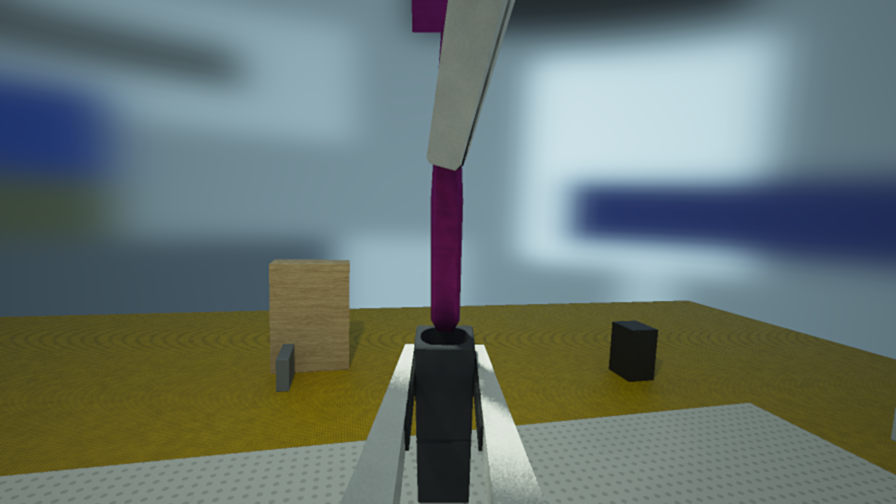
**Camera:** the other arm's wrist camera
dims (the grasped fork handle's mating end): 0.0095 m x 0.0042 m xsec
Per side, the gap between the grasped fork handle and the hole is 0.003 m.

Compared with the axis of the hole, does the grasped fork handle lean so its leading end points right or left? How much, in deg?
0.3° left
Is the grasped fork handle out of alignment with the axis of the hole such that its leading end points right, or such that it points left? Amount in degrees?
0.3° left
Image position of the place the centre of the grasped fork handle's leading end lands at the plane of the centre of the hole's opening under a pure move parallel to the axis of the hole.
(445, 330)
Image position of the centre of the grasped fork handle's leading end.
(445, 330)
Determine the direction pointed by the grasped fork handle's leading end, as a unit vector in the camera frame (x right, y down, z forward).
[-0.01, 0.93, 0.36]
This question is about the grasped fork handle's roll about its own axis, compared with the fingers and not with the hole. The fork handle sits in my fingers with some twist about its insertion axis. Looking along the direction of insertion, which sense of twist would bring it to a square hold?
Clockwise
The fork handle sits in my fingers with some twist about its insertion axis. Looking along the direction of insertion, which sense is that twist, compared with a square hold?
Counterclockwise
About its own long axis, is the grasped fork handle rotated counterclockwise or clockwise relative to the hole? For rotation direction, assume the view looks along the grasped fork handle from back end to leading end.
clockwise
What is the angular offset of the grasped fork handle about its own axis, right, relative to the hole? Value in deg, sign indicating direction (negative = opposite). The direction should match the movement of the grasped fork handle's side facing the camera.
-6.4
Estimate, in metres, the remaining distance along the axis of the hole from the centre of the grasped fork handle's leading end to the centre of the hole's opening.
0.0002 m
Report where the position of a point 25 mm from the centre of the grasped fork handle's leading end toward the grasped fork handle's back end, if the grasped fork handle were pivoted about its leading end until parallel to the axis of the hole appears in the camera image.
(445, 258)
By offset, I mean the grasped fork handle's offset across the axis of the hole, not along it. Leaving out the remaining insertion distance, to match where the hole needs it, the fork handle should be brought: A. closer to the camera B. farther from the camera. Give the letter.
A
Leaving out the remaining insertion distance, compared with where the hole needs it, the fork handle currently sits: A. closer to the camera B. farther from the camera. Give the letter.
B
